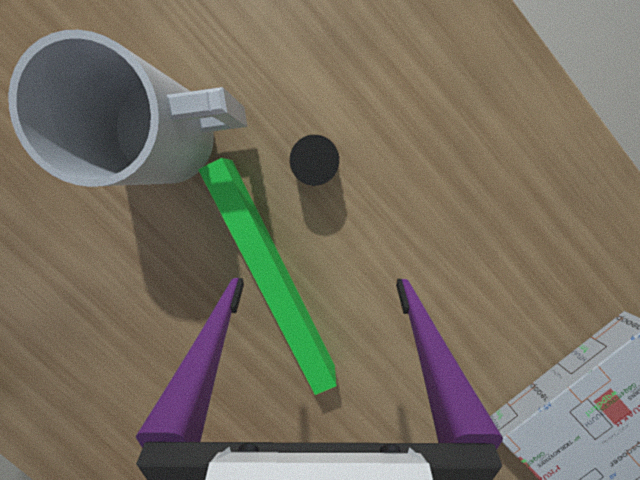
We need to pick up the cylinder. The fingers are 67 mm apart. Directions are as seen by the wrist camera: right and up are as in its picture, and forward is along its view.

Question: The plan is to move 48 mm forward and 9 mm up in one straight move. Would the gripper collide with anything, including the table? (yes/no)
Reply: no

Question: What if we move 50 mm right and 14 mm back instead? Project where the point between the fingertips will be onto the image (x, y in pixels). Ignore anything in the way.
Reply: [445, 285]

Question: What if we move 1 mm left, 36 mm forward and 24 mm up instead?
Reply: [317, 229]

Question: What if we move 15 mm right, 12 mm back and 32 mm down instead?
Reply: [356, 364]

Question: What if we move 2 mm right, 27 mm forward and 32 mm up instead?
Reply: [323, 213]

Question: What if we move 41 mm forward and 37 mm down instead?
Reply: [320, 338]

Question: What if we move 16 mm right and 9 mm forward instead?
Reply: [355, 279]

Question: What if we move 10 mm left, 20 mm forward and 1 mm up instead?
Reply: [300, 273]

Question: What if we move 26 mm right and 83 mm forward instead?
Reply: [358, 266]
